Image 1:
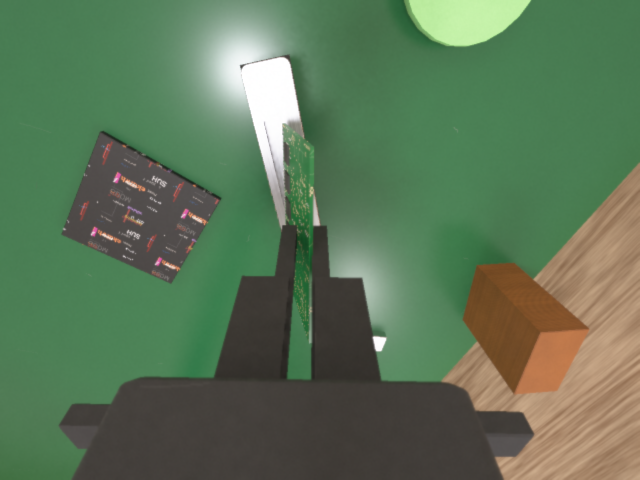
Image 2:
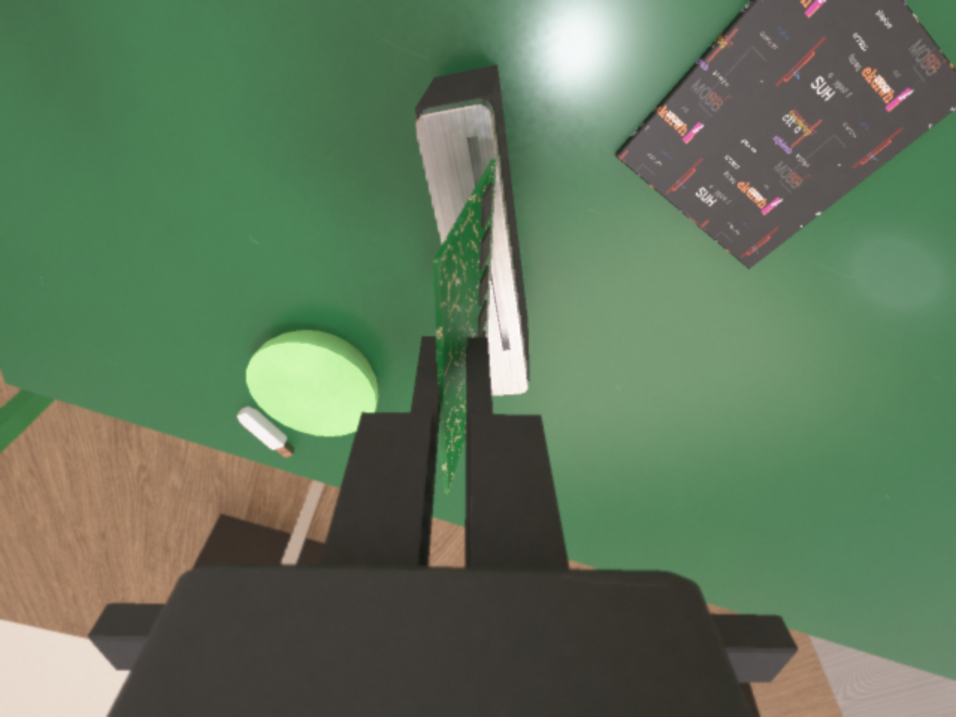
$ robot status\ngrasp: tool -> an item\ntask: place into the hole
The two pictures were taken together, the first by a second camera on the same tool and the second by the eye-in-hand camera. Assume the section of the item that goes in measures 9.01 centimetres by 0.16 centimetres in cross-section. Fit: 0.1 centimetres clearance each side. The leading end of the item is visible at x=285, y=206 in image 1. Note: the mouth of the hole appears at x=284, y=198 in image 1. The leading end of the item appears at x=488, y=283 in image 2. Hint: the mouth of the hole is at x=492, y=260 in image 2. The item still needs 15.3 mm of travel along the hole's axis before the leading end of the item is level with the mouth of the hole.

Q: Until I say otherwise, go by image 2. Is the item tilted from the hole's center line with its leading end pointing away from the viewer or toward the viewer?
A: toward
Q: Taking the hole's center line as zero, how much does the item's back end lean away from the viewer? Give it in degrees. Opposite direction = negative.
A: 2
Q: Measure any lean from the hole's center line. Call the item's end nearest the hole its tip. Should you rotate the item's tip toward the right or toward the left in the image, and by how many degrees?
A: Toward the left, 9°
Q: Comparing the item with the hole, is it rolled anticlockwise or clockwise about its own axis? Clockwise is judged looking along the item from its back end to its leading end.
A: clockwise
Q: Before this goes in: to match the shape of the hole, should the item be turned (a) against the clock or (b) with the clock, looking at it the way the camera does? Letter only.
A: a
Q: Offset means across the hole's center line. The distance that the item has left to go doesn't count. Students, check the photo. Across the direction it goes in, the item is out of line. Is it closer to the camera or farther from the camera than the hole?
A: Farther
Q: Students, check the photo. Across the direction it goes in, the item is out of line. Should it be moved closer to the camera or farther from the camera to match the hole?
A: Closer
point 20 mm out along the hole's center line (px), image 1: x=284, y=211
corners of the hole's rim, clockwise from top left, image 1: x=263, y=122, x=269, y=120, x=301, y=259, x=296, y=260
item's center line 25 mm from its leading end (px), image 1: x=293, y=223
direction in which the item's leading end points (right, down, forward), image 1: [-0.22, -0.45, 0.86]
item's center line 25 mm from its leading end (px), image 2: x=473, y=323
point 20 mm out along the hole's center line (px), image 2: x=490, y=287
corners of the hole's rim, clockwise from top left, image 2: x=467, y=138, x=477, y=137, x=510, y=349, x=502, y=350
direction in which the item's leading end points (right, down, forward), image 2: [0.25, -0.66, 0.71]
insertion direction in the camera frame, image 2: [0.09, -0.65, 0.75]
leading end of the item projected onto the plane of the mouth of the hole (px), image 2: x=490, y=262
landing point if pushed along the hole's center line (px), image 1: x=285, y=196
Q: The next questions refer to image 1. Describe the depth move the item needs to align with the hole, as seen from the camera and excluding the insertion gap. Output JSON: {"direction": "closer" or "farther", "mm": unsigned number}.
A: {"direction": "farther", "mm": 1.2}
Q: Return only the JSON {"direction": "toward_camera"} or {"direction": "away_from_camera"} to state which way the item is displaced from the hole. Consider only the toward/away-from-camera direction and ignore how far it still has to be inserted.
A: {"direction": "toward_camera"}
